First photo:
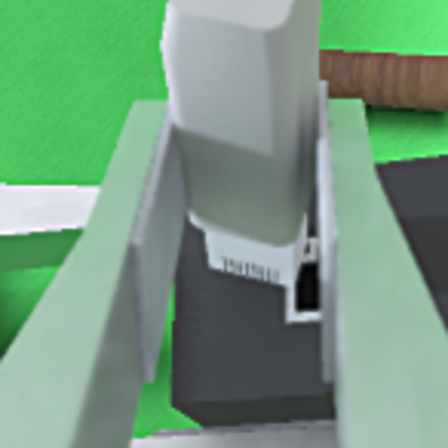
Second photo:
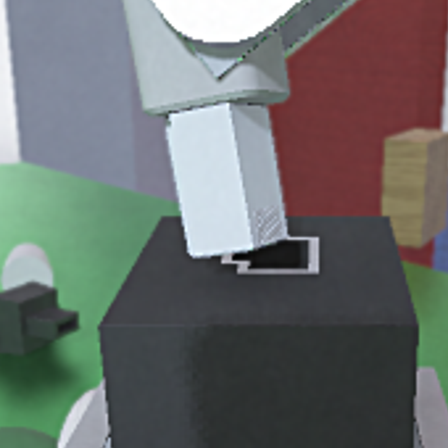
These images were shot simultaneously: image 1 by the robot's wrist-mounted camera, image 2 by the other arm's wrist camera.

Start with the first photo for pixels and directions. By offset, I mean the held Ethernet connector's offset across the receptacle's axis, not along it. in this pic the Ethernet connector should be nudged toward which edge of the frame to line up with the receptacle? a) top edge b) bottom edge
b
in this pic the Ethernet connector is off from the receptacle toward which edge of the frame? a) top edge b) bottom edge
a
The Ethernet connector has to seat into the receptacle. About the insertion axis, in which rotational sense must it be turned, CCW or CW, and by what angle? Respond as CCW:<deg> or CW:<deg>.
CCW:16
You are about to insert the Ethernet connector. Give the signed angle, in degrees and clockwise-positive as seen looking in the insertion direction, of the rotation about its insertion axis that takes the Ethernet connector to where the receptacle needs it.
-16°
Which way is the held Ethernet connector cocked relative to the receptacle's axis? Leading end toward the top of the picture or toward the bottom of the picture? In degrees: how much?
down, 9 deg
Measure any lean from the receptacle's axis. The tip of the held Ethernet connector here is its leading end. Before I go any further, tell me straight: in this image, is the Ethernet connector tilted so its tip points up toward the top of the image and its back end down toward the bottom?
No
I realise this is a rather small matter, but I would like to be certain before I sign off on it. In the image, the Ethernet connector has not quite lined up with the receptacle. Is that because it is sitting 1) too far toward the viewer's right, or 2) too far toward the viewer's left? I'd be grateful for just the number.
2
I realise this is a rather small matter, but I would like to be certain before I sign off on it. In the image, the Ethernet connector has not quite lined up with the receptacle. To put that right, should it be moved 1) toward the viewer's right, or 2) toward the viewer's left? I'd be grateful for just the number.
1
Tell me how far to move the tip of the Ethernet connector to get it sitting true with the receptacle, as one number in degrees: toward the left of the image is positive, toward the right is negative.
-13°
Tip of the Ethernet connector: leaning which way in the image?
Left
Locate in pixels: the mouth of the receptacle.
(338, 283)
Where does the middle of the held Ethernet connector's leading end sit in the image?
(258, 256)
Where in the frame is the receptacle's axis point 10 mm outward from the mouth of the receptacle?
(323, 258)
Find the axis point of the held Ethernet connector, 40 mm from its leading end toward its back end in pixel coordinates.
(244, 66)
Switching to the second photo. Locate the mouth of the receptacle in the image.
(280, 254)
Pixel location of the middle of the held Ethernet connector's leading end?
(244, 248)
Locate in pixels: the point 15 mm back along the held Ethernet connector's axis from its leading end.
(220, 108)
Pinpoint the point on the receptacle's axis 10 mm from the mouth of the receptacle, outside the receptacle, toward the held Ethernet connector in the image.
(278, 171)
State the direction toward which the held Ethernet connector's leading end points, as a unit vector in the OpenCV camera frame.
[0.15, 0.96, 0.22]
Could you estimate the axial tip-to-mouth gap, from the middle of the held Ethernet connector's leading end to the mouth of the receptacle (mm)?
3.8 mm
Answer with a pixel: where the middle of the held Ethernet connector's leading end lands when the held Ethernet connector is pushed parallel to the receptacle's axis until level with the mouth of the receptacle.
(245, 281)
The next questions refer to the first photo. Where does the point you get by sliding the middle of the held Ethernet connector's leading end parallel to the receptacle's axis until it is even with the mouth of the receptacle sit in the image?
(265, 266)
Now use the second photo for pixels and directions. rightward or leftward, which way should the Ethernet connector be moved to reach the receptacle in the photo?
rightward
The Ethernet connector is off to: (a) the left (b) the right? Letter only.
a
